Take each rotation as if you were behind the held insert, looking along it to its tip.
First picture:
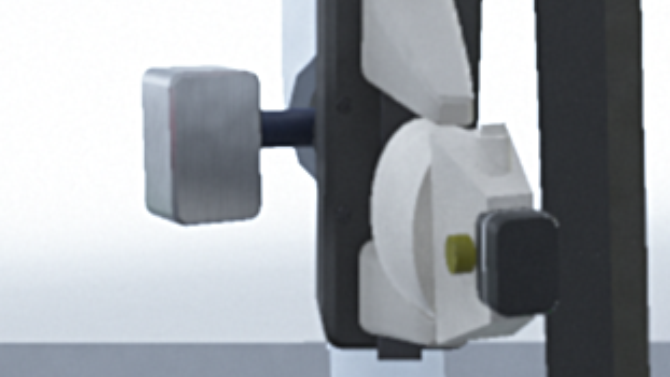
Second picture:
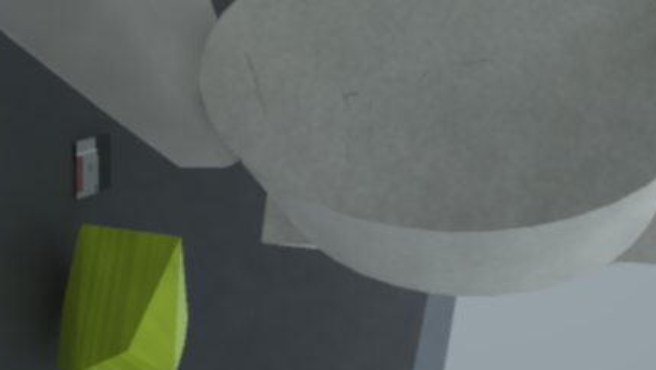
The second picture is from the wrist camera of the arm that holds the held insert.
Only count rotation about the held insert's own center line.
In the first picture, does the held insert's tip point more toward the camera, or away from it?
toward
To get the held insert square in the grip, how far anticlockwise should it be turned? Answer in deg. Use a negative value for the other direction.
3
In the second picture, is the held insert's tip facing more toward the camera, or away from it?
away
